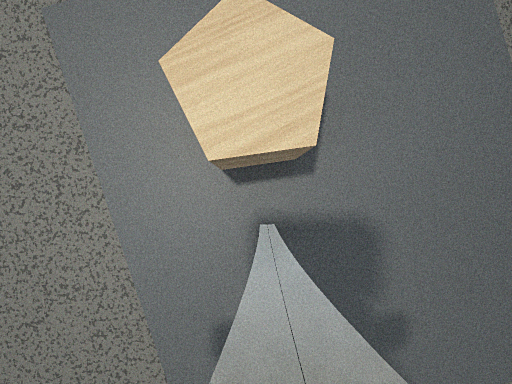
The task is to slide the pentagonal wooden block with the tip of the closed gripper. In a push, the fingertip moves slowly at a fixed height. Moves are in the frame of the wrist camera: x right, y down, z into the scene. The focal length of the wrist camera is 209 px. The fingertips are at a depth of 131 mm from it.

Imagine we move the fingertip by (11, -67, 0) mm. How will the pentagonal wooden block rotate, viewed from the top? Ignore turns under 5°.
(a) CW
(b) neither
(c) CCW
c

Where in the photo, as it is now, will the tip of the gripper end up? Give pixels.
(284, 125)

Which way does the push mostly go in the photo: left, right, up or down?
up
